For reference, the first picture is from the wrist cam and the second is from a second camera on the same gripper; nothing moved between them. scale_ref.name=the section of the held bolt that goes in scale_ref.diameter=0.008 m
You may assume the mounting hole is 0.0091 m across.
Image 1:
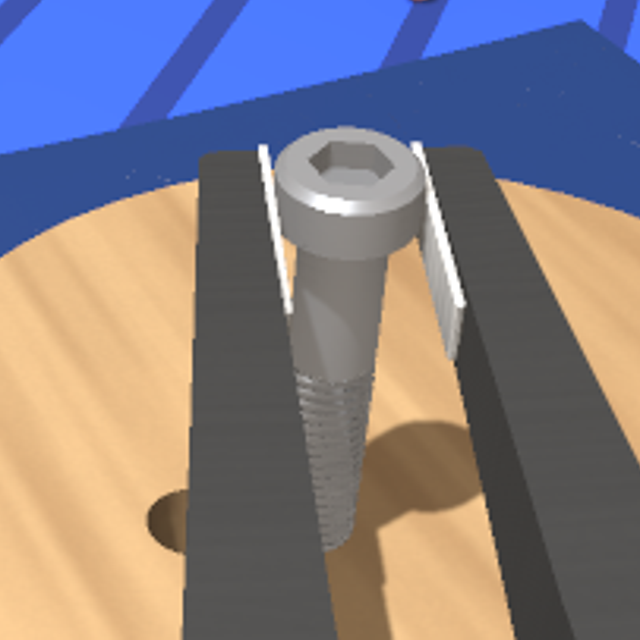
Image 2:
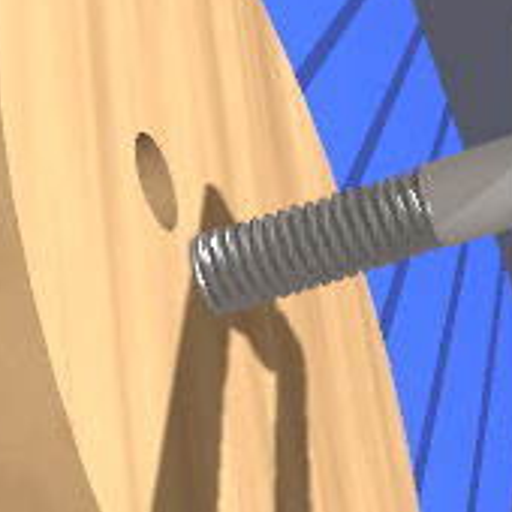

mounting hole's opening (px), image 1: [195, 521]
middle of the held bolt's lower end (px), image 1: [311, 525]
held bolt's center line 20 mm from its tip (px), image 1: [330, 367]
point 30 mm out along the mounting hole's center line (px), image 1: [217, 275]
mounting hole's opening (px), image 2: [156, 181]
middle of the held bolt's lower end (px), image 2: [206, 276]
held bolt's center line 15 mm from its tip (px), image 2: [363, 229]
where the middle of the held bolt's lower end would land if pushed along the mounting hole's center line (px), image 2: [204, 276]
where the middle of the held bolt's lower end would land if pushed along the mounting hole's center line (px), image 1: [311, 527]
